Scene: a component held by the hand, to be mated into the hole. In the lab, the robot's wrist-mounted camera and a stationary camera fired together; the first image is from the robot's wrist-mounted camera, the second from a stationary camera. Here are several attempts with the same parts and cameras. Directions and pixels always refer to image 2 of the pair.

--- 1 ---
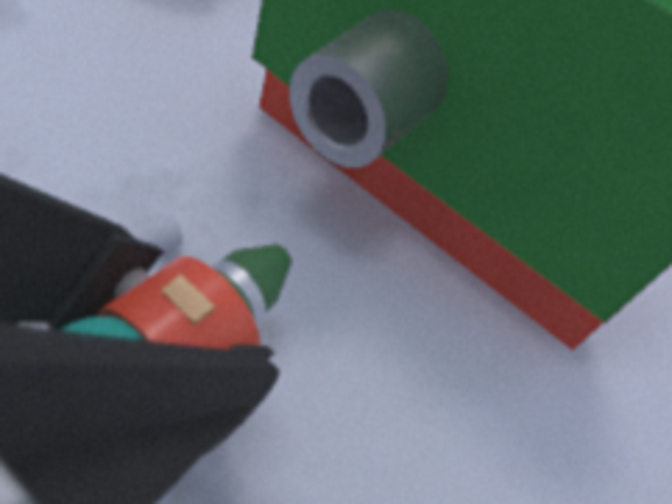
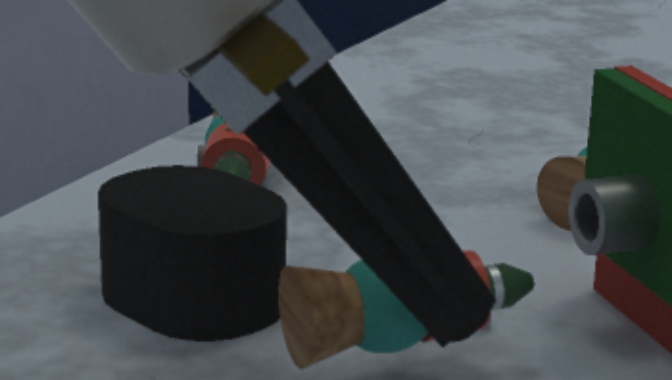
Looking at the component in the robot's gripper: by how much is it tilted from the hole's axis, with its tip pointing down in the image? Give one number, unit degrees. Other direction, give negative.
-1

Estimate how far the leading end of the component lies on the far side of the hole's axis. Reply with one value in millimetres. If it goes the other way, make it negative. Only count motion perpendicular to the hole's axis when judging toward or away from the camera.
-3.6

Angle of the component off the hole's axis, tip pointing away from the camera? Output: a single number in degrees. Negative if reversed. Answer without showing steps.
-1

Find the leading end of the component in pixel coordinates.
(530, 281)

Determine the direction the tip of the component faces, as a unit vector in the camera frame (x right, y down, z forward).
[0.89, -0.13, 0.43]

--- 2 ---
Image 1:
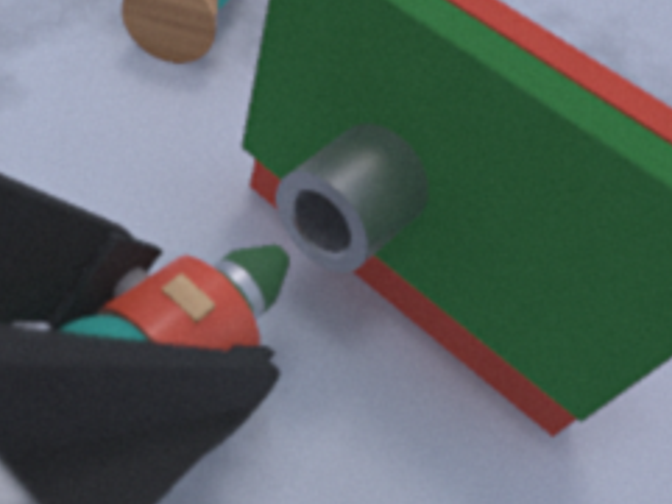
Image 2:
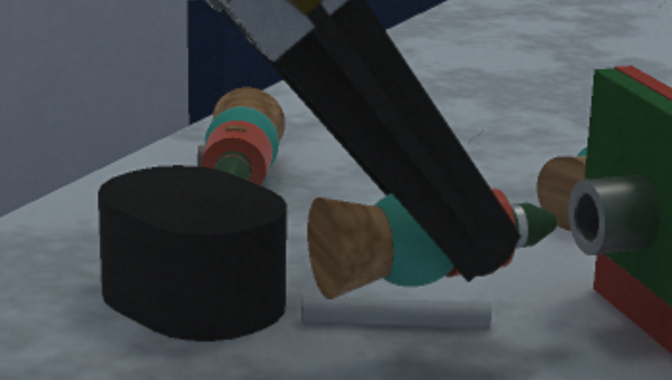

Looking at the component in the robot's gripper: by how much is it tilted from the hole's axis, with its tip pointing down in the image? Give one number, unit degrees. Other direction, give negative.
0

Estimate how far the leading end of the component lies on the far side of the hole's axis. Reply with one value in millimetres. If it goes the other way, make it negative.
0.0

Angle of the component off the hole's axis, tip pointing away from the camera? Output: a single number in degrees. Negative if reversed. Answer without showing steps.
0

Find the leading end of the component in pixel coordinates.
(552, 221)

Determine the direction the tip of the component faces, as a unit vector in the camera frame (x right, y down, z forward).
[0.89, -0.11, 0.45]

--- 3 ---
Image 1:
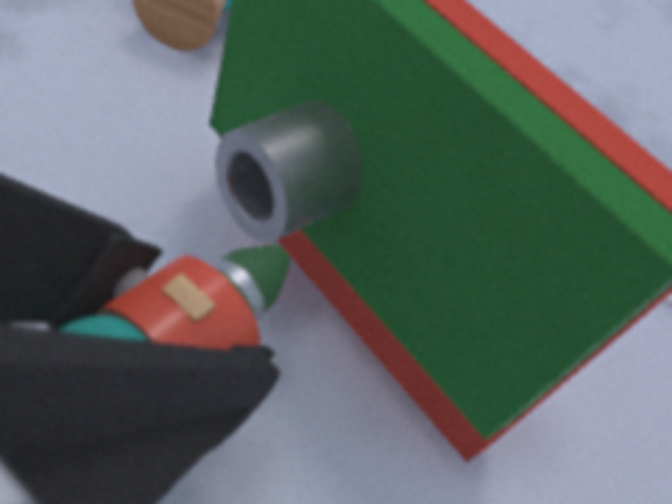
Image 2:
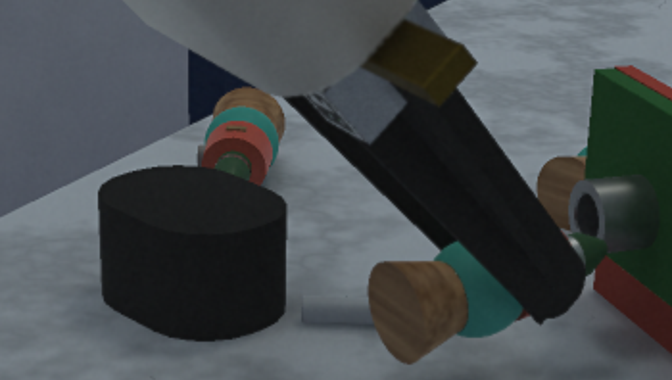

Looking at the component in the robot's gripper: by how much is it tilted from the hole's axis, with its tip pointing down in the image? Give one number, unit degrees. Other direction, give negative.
-8

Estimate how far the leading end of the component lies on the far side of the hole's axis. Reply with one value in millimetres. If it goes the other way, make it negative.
-10.3

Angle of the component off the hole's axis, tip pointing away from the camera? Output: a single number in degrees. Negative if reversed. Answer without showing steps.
8

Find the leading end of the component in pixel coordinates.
(602, 247)

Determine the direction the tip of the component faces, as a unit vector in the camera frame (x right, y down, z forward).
[0.79, -0.25, 0.56]
